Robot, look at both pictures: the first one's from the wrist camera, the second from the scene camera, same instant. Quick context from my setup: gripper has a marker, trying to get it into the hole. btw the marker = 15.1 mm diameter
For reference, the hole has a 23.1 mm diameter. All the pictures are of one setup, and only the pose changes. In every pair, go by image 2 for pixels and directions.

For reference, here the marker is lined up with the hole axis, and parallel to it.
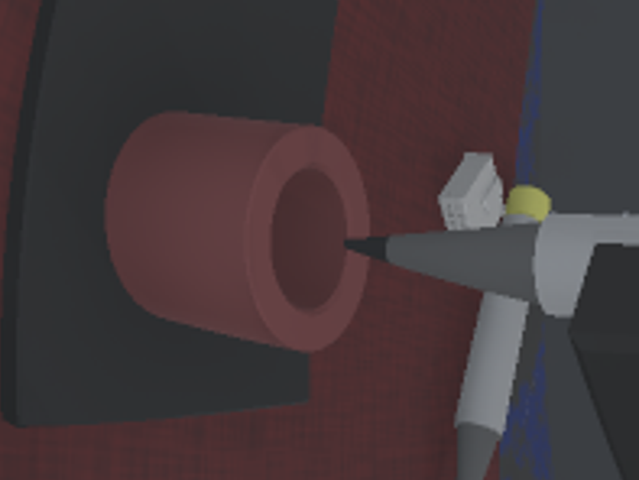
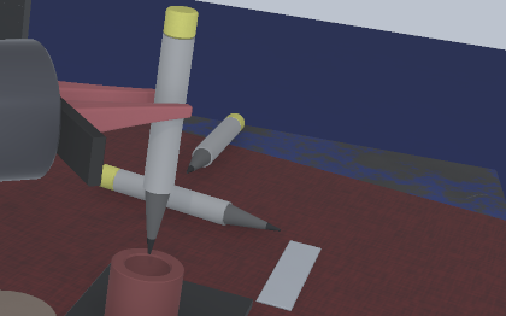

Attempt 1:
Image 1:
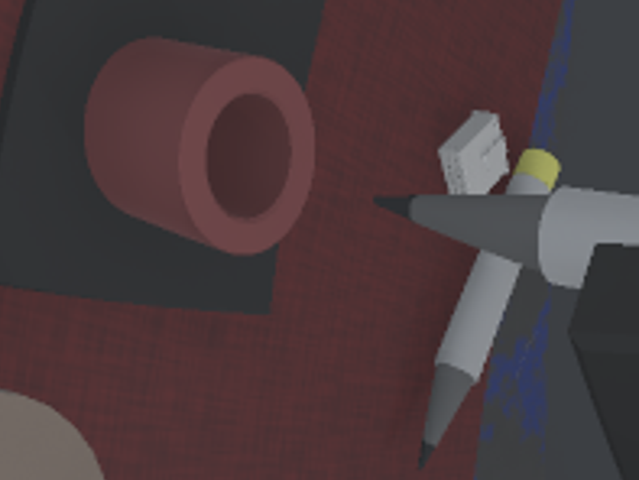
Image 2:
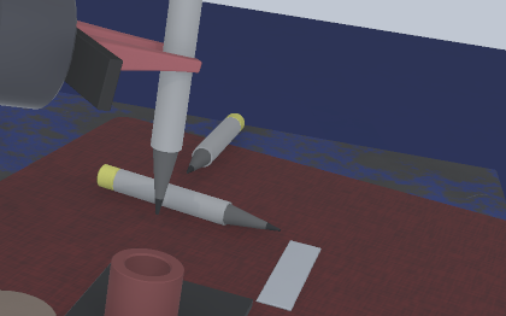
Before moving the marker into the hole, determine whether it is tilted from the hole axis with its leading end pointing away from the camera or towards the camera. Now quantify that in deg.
0 degrees
